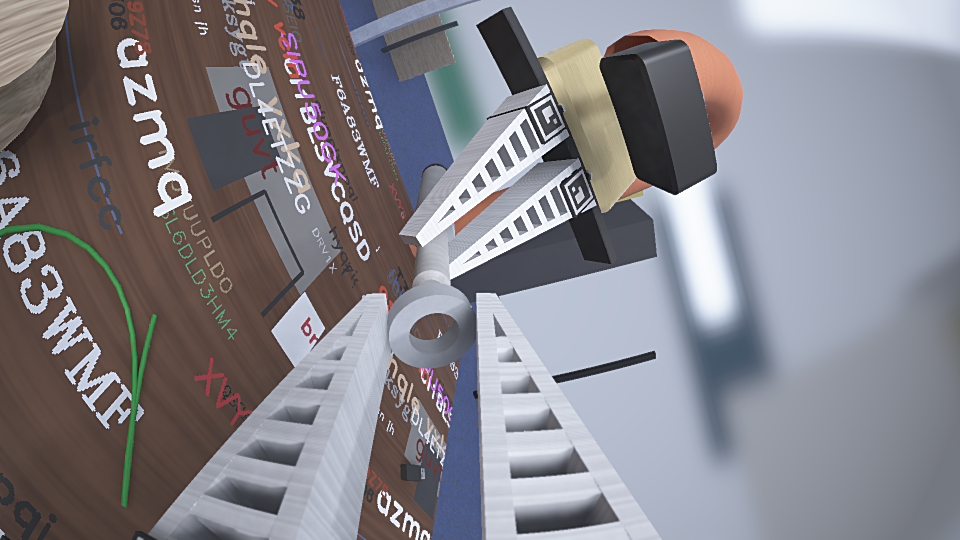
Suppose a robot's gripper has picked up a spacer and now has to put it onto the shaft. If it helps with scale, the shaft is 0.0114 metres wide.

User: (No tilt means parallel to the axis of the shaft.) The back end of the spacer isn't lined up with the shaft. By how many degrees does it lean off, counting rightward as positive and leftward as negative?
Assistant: +12°
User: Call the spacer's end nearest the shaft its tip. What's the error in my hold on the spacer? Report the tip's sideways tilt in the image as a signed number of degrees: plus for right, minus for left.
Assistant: -12°
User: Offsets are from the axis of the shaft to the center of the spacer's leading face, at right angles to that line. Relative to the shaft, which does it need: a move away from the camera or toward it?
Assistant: away
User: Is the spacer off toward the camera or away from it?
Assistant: toward
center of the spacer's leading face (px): [430, 320]
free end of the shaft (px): [431, 290]
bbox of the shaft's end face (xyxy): [418, 279, 443, 301]
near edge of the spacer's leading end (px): [430, 282]
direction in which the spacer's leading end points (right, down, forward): [-0.30, -0.45, 0.84]
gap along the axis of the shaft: 19.2 mm
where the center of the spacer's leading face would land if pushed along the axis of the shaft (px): [431, 281]
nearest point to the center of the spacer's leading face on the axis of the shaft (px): [430, 331]
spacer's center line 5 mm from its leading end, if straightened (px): [429, 333]
